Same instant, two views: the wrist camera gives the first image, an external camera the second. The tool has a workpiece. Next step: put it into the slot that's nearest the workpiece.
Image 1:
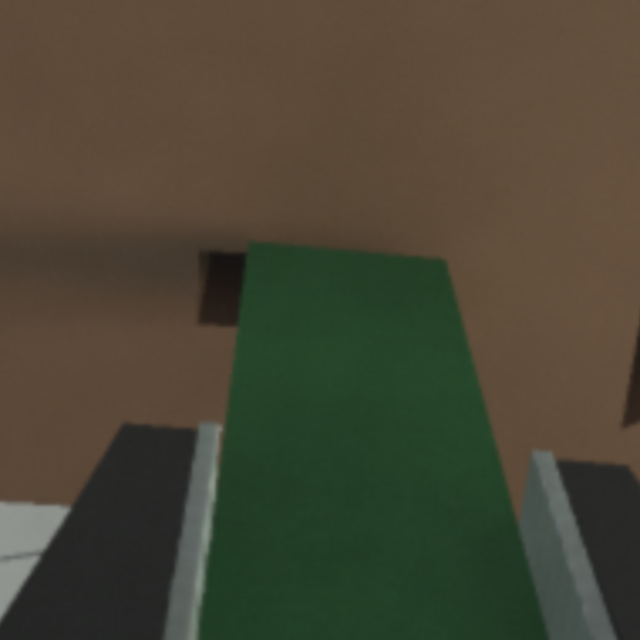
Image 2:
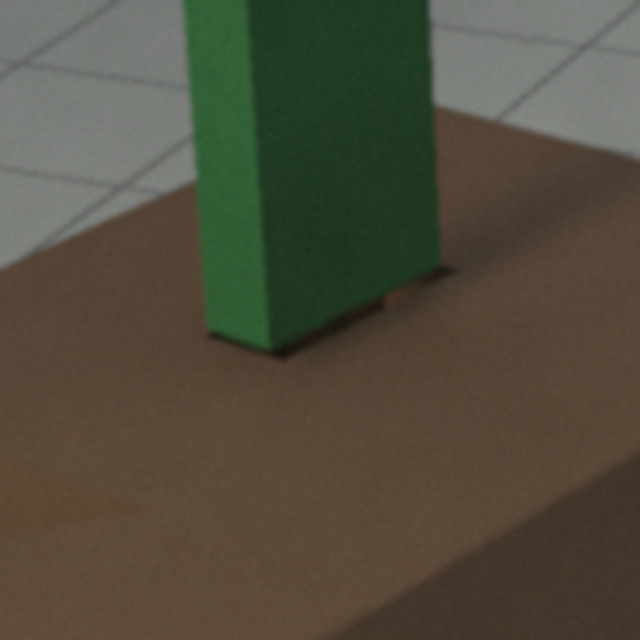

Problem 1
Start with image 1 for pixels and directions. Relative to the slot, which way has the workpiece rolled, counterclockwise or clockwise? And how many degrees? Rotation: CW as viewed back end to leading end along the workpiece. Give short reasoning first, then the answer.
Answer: Across its leading end, its midline runs from [256, 269] to [431, 284]
Matched to the slot, that would run from [256, 271] to [431, 283]
So it's rolled about 1° clockwise
=> 1 degree clockwise

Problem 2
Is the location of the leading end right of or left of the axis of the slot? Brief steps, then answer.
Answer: Leading end at [344, 277], slot at [302, 294]
Gap along the axis ≈ 1.7 mm
Pushed straight in, it lands at [343, 271]
Its miss has a component of 42.1 px right
Scale that way ≈ 9.7 px/mm
Offset = 42.1 / 9.7 = 4.3 mm
=> right

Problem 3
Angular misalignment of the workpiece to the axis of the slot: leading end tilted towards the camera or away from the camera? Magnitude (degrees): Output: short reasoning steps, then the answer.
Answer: If it were straight, the workpiece would be seen about 18° from end-on
It's seen about 18° from end-on
Its back end leans 18 - 18 = 0°
=> 0 degrees

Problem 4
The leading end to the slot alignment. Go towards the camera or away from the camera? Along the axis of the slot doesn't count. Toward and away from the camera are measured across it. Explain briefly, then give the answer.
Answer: Image 1: leading end at [344, 277], slot at [302, 294]
Image 2: leading end at [326, 307], slot at [334, 302]
Let g be the gap along the axis, d the offset away from image 1's camera, and s the offset to the right in image 1
s ≈ 4.3 mm
In image 1 it looks -1.9 mm out along the axis: 0.32 g + 0.95 d - 0.04 s = -1.9
In image 2 it looks -0.3 mm out along the axis: 0.92 g + 0.23 d - 0.32 s = -0.3
Solving: g = 1.8 mm, d = -2.4 mm
=> away

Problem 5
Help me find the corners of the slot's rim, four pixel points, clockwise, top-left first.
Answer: [199, 250], [409, 264], [402, 338], [196, 324]

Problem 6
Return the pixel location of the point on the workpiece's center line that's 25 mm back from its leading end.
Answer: [350, 366]

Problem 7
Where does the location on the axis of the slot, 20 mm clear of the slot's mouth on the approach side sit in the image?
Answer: [301, 365]

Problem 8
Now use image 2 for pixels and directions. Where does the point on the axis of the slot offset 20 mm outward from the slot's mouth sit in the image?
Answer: [320, 54]

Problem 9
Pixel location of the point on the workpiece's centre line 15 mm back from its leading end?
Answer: [316, 120]

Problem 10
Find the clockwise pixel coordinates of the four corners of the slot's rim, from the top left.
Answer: [203, 336], [383, 247], [461, 269], [283, 361]

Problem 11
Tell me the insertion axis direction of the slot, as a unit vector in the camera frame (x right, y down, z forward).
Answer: [0.00, 0.84, 0.54]

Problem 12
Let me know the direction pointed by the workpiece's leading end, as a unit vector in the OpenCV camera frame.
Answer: [0.00, 0.84, 0.54]

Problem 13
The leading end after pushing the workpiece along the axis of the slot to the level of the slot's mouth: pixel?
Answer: [328, 328]
